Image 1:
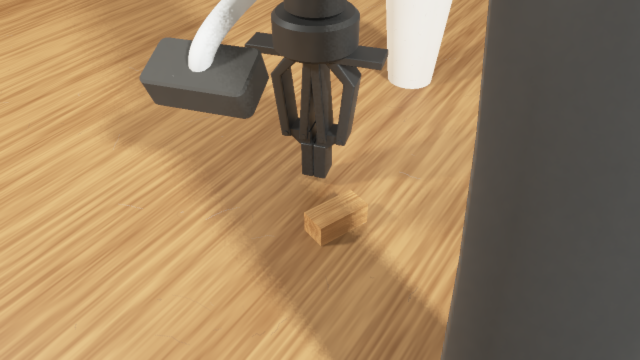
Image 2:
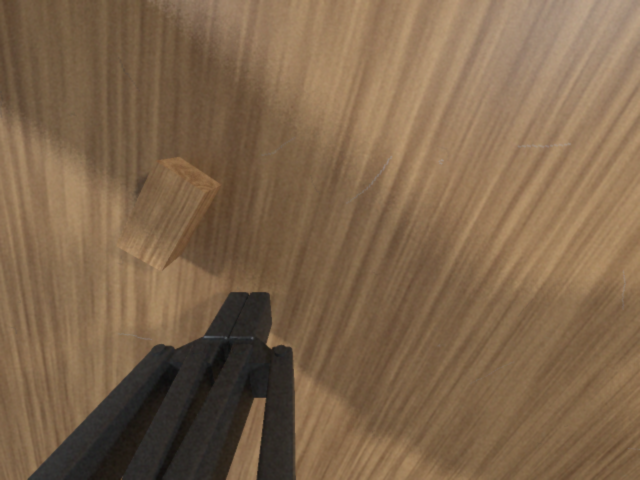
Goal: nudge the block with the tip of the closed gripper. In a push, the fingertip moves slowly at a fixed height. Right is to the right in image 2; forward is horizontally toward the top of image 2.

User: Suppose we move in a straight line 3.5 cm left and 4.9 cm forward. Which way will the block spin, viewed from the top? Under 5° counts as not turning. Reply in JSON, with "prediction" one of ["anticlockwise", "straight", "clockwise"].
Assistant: {"prediction": "clockwise"}

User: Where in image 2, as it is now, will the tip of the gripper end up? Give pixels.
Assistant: (166, 219)
